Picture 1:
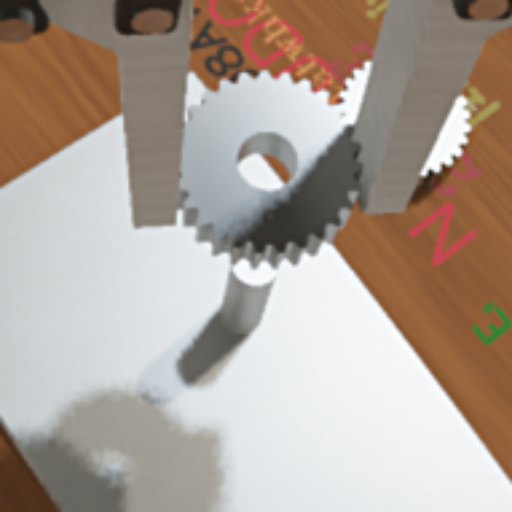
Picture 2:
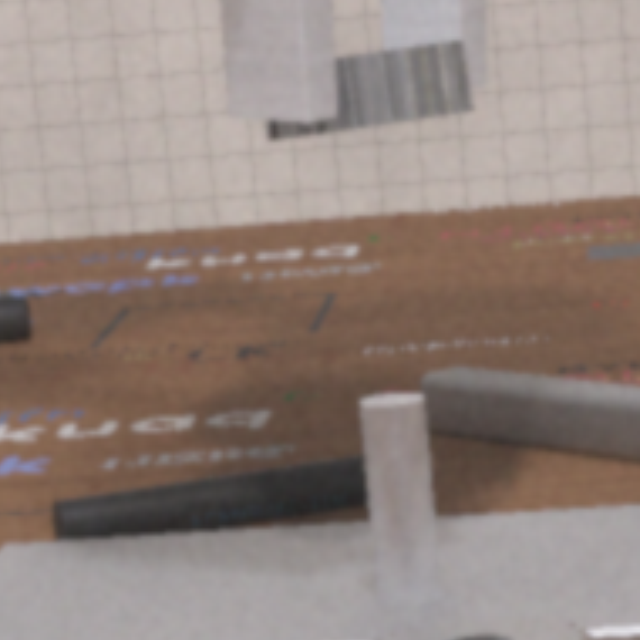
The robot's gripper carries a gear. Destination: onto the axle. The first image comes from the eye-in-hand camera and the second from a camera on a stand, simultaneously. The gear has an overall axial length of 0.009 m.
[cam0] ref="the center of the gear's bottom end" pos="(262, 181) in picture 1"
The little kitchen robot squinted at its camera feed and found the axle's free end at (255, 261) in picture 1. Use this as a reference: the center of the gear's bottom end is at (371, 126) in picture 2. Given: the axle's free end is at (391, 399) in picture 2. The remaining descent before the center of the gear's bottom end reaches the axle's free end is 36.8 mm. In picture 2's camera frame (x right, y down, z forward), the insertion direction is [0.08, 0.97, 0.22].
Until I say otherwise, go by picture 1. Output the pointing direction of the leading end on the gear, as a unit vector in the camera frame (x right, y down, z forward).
[0.10, 0.22, 0.97]

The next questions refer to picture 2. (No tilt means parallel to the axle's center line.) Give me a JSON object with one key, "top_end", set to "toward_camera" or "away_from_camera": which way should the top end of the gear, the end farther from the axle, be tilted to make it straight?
{"top_end": "toward_camera"}

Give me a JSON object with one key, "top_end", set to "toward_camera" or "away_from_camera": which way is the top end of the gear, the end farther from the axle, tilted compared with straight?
{"top_end": "away_from_camera"}

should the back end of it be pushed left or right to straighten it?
right

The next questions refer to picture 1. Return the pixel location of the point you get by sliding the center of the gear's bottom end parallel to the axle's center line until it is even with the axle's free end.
(240, 270)

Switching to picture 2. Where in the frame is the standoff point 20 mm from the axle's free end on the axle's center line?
(378, 253)

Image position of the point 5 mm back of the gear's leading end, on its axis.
(365, 88)

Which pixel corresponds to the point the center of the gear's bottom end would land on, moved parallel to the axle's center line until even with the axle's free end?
(395, 395)

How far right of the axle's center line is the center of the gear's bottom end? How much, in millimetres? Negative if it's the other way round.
0.5

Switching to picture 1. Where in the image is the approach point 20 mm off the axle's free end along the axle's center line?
(268, 215)

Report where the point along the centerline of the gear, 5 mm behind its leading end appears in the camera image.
(265, 170)

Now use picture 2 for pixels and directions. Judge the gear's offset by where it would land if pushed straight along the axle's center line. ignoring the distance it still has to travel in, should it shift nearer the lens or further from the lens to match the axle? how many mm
nearer the lens, 3.2 mm

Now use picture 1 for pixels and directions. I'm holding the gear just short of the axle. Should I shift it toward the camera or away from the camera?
I should shift it away from the camera.

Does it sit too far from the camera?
No.
